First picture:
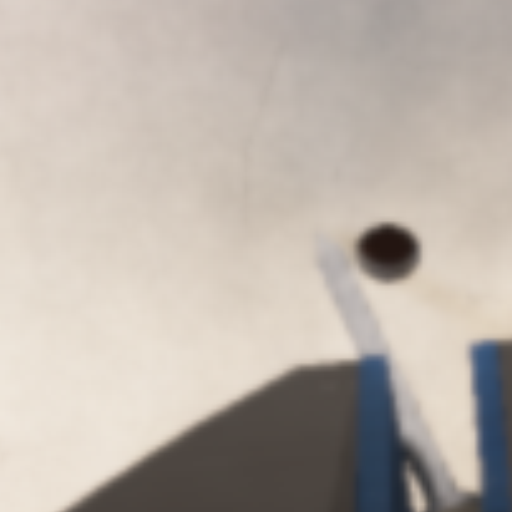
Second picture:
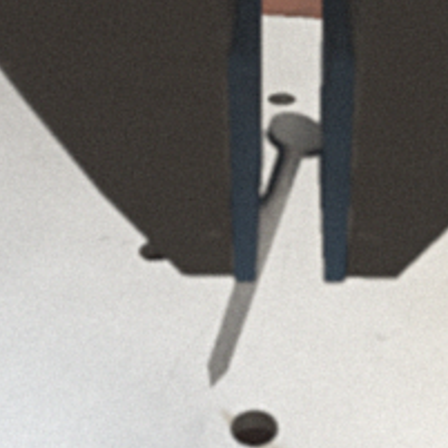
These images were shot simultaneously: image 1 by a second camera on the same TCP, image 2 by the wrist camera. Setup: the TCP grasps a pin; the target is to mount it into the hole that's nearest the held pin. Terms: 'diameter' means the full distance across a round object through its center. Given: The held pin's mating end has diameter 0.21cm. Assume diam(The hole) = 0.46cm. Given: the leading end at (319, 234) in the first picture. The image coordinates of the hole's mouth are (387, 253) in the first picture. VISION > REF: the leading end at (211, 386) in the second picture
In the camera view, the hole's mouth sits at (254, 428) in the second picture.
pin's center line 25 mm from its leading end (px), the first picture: (426, 462)
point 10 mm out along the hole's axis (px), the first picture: (388, 328)
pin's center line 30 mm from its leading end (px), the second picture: (293, 143)
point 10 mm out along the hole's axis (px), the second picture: (252, 347)
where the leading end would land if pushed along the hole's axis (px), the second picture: (212, 401)
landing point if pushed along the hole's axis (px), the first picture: (319, 220)
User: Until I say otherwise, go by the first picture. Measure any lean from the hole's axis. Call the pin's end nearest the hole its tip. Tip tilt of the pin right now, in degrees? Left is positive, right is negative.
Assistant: +16°
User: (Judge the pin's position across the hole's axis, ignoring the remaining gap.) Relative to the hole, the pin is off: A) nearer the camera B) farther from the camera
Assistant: A
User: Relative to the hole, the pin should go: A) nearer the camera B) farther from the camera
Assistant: B
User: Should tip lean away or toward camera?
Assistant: away
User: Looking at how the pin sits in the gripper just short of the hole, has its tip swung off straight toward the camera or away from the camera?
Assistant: Its tip has swung 4° toward the camera.
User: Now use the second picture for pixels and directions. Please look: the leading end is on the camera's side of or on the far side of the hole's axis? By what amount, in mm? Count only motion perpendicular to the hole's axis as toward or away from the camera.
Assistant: far side, 3.5 mm
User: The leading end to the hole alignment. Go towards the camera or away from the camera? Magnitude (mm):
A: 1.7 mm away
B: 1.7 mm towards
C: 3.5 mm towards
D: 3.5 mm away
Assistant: C
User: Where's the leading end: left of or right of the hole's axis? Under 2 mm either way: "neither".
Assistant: left
